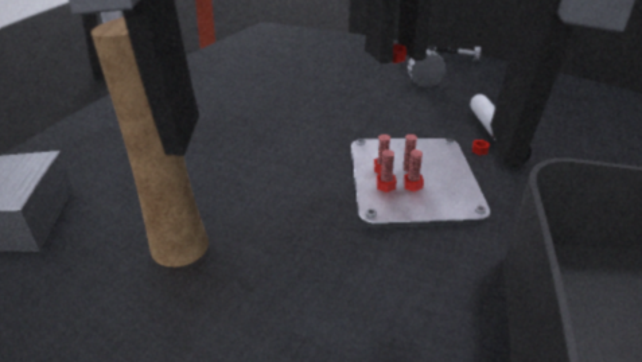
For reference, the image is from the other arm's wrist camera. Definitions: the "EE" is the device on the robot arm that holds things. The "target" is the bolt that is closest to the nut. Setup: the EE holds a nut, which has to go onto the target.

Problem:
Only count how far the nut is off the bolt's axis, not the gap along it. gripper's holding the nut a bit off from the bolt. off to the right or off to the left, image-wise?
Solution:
to the right
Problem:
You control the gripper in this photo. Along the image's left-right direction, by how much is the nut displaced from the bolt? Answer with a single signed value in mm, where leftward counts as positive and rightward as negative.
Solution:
-2.0 mm
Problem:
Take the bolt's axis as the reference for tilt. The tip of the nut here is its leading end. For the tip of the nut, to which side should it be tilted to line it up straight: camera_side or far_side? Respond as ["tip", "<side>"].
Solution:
["tip", "camera_side"]
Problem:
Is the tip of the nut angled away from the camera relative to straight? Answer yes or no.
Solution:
yes
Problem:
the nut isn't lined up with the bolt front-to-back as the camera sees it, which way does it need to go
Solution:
back, away from the camera
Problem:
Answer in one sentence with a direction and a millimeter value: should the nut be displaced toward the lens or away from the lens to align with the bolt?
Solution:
It should be displaced 3.5 mm away from the lens.
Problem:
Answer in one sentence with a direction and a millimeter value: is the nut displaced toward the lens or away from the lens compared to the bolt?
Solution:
It is displaced 3.5 mm toward the lens.
